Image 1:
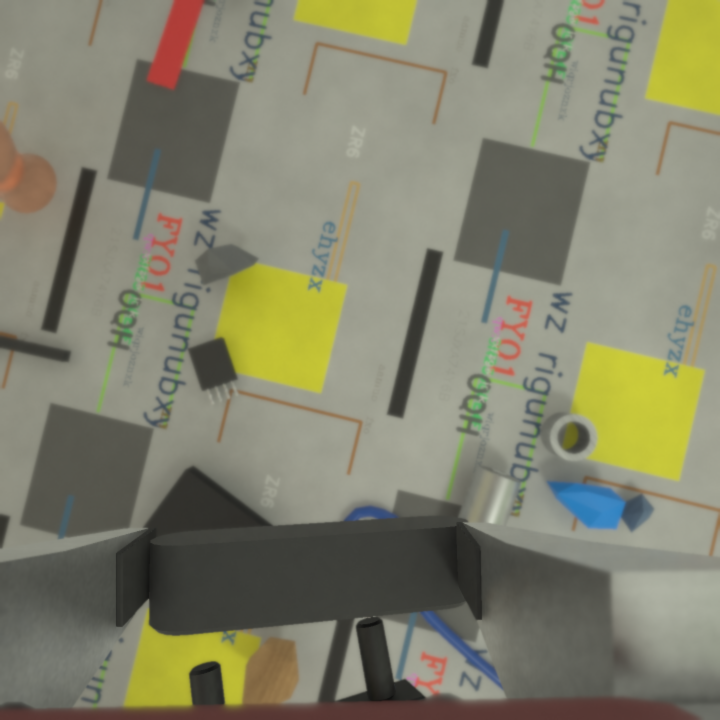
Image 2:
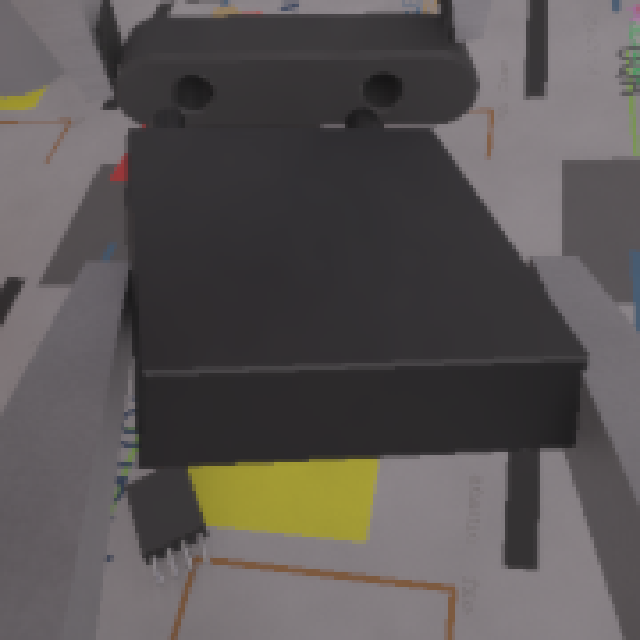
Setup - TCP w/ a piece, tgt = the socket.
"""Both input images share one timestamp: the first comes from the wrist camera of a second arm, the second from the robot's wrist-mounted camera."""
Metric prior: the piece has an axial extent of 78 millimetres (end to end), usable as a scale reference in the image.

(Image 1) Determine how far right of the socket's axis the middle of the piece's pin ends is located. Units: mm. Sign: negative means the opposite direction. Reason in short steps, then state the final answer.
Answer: Tip at (290, 642), socket at (310, 611)
Gap along the axis ≈ 6.5 mm
Pushed straight in, it lands at (289, 610)
Its miss has a component of 20.5 px left
Scale that way ≈ 4.69 px/mm
Offset = 20.5 / 4.69 = 4.4 mm
=> -4.4
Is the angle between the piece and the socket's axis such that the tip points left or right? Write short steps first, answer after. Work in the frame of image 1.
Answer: Tip at (290, 642)
10 mm back along its center line: (297, 692)
If it were straight, that would be at (291, 691)
The difference has a component of 6.9 px right
At about 4.78 px/mm, that's 6.9 / 4.78 = 1.4 mm
Its back end leans asin(1.4 / 10) = 8° that way, so its tip points left
=> Left
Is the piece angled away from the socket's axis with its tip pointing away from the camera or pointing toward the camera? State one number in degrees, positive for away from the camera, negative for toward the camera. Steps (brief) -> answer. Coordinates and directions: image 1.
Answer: Tip at (290, 642)
10 mm back along its center line: (297, 692)
If it were straight, that would be at (291, 691)
The difference has a component of 2.4 px toward the camera
At about 2.29 px/mm, that's 2.4 / 2.29 = 1.0 mm
Its back end leans asin(1.0 / 10) = 6° that way, so its tip points away from the camera
=> 6
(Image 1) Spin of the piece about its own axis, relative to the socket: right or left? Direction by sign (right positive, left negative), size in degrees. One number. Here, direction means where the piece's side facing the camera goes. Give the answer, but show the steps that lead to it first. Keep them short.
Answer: Across its tip, its midline runs from (188, 670) to (381, 616)
Matched to the socket, that would run from (189, 667) to (383, 618)
So it's rolled about 5° right
=> 5
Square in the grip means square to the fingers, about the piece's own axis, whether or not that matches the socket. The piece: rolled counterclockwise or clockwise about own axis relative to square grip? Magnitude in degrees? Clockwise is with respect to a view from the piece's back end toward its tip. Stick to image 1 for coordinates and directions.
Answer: Clockwise, 4°
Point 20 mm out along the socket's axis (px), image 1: (312, 712)
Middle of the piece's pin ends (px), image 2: (265, 122)
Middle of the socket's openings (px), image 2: (287, 93)
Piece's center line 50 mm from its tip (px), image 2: (319, 275)
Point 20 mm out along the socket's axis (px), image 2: (291, 152)
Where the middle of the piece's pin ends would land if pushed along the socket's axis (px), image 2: (265, 103)
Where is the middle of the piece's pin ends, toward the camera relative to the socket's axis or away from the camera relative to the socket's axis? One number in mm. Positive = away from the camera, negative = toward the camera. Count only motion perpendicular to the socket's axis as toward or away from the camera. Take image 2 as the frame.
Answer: 2.0
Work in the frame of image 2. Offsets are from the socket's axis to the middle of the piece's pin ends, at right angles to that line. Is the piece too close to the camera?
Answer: No.
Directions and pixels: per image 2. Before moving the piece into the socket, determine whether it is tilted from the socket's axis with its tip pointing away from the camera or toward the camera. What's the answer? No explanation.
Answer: Away
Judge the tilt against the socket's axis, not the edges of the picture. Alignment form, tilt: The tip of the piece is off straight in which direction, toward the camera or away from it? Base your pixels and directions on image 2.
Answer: The tip is off straight by 6° away from the camera.
